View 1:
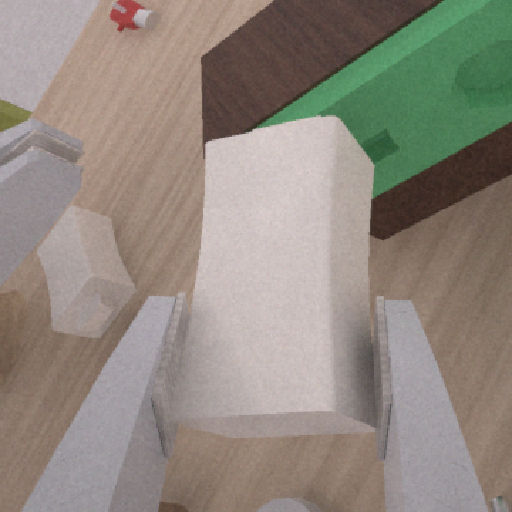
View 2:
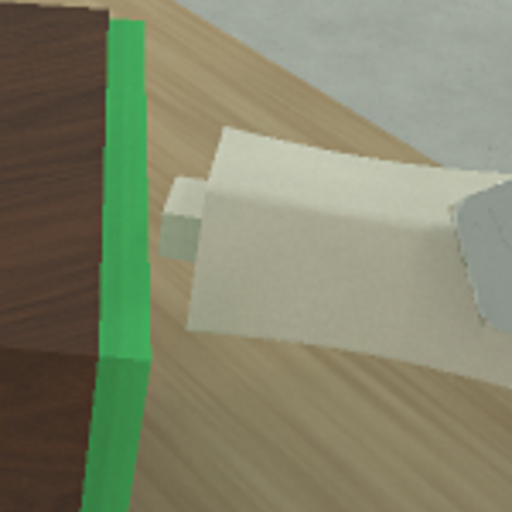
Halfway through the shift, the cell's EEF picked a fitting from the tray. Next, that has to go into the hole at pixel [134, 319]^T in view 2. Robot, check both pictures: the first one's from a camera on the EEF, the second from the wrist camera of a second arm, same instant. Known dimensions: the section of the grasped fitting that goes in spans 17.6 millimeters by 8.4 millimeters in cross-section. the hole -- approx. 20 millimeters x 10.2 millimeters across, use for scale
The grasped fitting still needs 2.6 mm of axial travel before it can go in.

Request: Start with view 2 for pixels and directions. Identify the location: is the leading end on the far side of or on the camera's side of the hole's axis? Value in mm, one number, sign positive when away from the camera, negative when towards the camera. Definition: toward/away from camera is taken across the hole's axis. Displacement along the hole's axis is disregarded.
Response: -18.6

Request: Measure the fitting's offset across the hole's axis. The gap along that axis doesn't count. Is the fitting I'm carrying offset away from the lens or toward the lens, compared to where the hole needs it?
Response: It's offset toward the lens.

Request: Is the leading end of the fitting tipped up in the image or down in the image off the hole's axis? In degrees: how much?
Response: 5° up

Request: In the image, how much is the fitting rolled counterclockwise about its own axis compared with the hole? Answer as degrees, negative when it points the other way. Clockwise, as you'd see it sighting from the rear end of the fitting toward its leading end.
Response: -17

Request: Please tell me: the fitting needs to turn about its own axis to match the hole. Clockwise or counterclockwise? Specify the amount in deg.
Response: 17° counterclockwise

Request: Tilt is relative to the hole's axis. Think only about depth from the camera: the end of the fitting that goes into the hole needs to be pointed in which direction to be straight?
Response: Toward the camera

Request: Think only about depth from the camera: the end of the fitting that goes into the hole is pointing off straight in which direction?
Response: Away from the camera

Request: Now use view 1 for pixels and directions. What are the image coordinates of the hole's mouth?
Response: (365, 156)

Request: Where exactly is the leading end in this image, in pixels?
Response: (293, 131)

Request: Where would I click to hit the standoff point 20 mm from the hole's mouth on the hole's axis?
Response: (381, 226)

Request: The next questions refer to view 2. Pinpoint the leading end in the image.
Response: (166, 217)

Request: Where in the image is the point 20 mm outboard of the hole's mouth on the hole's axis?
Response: (249, 329)

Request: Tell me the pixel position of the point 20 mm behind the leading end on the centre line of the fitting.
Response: (292, 238)

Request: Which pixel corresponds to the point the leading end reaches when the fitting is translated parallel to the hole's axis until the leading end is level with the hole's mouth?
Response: (150, 215)

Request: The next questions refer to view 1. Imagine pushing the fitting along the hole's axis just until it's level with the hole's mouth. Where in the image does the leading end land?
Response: (292, 122)
